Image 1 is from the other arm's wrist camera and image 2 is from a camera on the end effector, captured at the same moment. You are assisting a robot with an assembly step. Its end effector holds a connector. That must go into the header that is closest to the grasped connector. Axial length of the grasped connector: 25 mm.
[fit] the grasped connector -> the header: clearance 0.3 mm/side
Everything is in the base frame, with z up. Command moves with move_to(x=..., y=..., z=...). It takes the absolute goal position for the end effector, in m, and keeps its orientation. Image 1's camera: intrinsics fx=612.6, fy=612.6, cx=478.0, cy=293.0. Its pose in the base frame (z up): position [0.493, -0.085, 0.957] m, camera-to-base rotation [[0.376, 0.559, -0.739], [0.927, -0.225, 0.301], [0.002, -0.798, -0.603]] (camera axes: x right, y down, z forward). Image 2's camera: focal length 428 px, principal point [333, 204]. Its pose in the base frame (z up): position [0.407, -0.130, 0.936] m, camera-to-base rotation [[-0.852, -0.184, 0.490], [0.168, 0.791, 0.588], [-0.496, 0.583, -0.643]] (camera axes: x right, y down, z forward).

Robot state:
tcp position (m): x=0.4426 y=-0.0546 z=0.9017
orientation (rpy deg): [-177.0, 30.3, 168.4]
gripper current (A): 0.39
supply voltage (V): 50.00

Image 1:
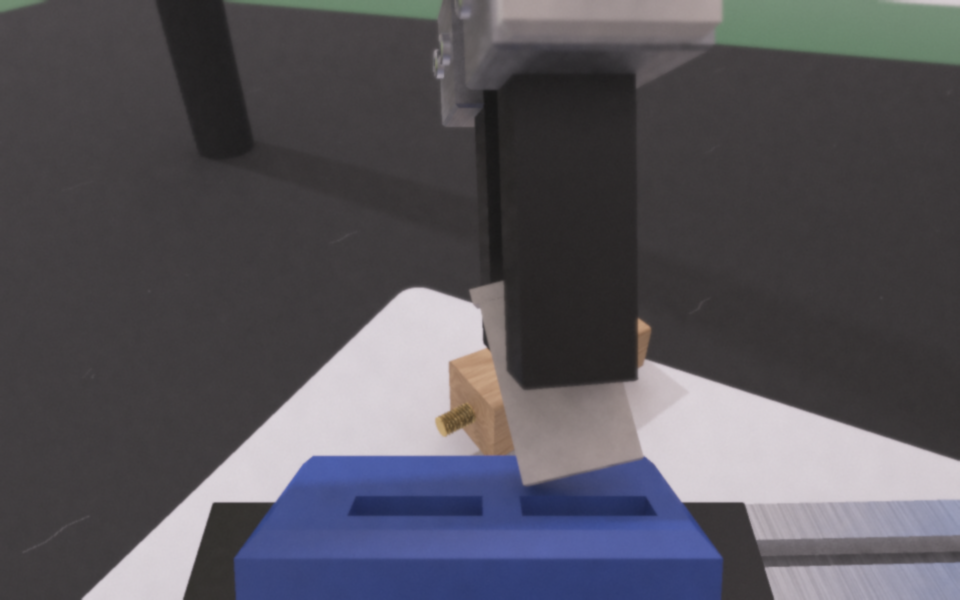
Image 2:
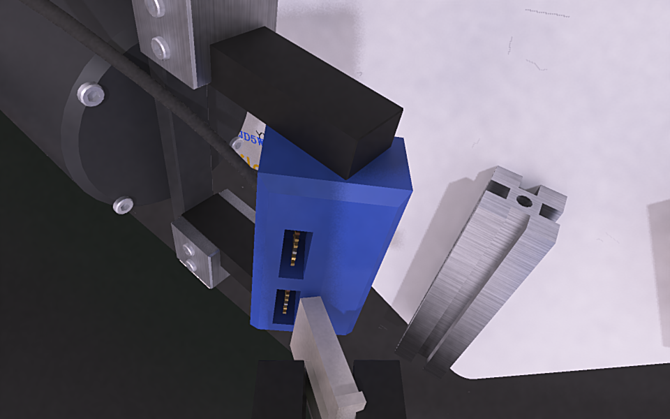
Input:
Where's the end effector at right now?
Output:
x=0.4426 y=-0.0546 z=0.9017
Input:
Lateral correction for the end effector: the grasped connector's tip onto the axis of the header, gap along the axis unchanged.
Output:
move_to(x=0.4459, y=-0.0563, z=0.9039)
